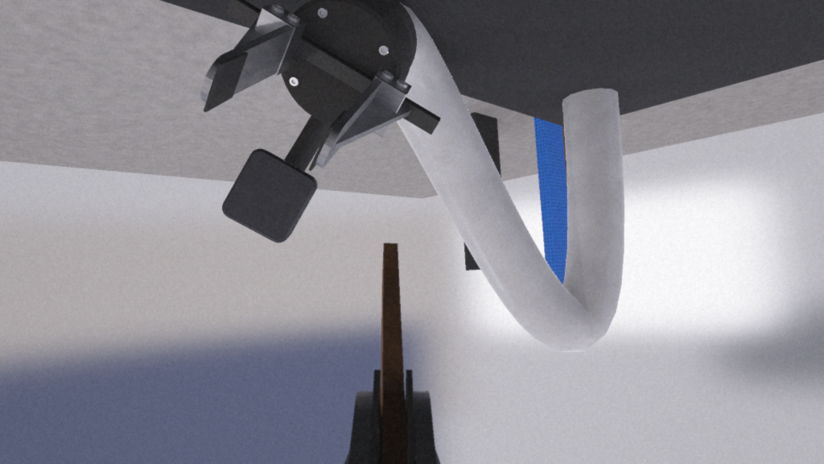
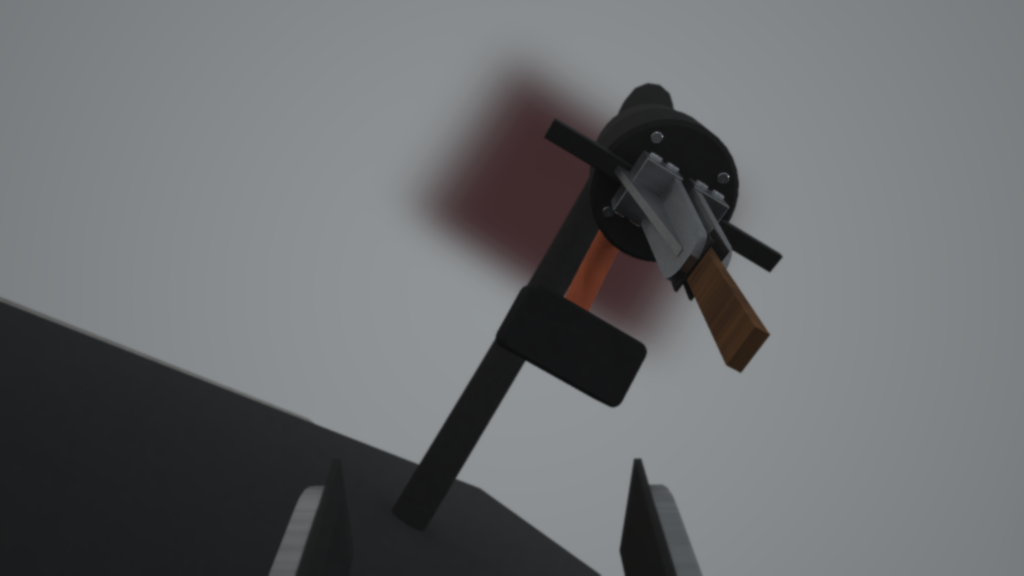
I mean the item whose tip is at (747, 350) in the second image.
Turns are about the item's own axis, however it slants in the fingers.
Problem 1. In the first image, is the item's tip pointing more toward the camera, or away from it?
Away
